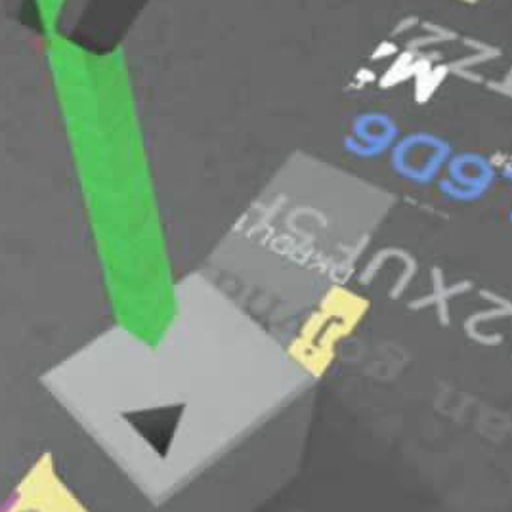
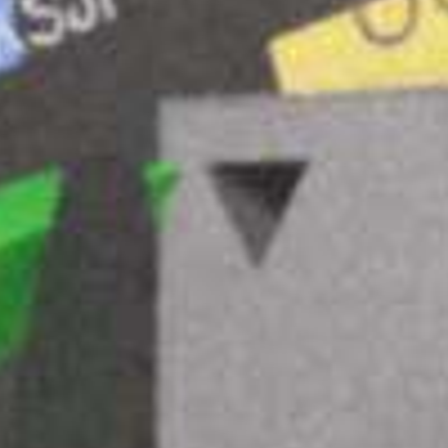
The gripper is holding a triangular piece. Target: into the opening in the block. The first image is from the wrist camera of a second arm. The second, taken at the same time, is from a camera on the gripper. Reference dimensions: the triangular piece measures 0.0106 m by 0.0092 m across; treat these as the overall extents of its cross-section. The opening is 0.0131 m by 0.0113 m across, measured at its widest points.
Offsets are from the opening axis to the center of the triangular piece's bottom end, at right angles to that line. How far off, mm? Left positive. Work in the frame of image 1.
1.4 mm
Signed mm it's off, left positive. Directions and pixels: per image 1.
1.4 mm
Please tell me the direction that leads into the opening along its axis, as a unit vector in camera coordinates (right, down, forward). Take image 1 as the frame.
[0.01, 0.63, 0.78]
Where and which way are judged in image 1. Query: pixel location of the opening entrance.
[156, 424]
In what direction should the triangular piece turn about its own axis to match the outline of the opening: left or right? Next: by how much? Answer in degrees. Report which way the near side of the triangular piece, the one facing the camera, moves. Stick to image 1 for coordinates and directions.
Right, 3°
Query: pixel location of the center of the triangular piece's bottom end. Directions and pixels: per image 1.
[150, 328]
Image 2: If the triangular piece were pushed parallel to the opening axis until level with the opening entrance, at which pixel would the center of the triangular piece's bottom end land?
[270, 193]
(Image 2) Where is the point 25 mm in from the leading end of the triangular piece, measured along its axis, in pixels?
[78, 224]
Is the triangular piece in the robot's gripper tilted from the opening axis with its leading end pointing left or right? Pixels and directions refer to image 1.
Right
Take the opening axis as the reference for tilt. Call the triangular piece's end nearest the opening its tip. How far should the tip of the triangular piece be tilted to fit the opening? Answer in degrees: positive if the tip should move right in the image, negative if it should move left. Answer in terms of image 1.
-11°
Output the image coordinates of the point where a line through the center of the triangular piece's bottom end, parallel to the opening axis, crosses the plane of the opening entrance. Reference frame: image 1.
[149, 420]
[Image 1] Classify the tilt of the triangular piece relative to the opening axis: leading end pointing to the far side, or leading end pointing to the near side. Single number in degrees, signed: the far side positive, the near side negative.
-18
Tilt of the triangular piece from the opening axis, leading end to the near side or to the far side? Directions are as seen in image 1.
Near side
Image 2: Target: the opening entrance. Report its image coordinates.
[256, 197]
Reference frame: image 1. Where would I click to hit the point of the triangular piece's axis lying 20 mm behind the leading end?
[126, 229]
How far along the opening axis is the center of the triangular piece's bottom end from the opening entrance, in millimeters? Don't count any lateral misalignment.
30.6 mm
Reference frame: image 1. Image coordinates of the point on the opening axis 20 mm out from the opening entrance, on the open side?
[157, 367]
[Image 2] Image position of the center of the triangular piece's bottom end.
[127, 201]
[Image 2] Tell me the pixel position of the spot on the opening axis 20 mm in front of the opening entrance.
[167, 203]
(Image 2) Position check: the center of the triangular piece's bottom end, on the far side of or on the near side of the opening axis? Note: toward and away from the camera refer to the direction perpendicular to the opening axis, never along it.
Near side
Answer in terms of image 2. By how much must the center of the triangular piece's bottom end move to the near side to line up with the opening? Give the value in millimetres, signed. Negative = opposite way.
-1.7
